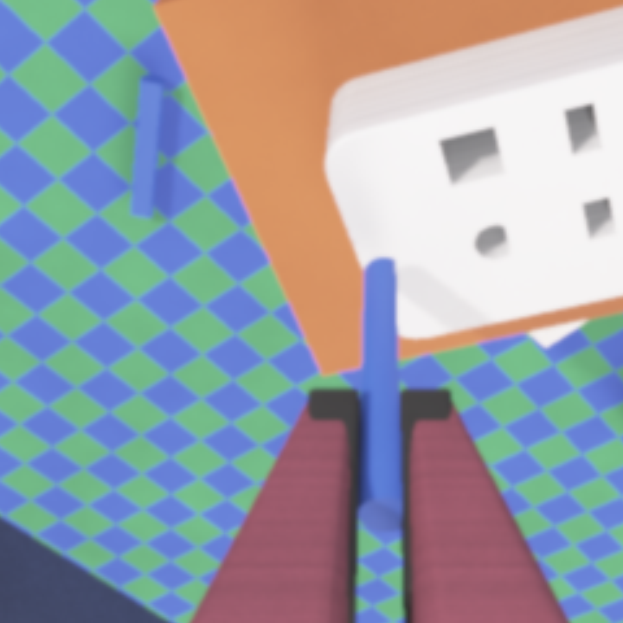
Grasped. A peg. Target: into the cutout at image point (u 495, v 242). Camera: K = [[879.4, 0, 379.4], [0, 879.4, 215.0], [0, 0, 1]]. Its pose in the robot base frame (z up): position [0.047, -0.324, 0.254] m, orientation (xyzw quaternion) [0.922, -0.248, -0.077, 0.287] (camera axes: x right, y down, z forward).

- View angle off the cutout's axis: 37°
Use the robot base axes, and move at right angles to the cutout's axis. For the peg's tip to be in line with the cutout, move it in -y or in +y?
-y
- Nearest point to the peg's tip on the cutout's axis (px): x=498, y=256
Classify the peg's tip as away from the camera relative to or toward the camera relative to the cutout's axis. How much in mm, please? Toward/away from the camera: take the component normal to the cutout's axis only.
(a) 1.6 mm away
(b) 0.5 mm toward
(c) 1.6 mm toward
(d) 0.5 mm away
a
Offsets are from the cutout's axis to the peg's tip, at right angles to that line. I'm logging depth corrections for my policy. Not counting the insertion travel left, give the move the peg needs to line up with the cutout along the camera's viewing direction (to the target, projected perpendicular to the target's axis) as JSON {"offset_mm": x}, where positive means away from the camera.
{"offset_mm": -1.6}
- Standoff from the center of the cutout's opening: 4.0 mm
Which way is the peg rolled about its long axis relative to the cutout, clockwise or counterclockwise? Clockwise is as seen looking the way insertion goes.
Clockwise
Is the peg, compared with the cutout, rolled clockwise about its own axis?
Yes
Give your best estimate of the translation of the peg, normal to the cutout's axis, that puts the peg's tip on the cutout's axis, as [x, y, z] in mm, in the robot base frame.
[19.5, -6.9, 0.0]
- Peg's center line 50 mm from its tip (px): x=385, y=504
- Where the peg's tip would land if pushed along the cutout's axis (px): x=384, y=259
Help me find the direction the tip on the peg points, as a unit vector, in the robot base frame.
[0.00, 0.00, -1.00]
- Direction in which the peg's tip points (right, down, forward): [0.00, -0.57, 0.82]
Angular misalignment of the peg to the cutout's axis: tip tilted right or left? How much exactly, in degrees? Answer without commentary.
0°
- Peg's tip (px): x=384, y=273
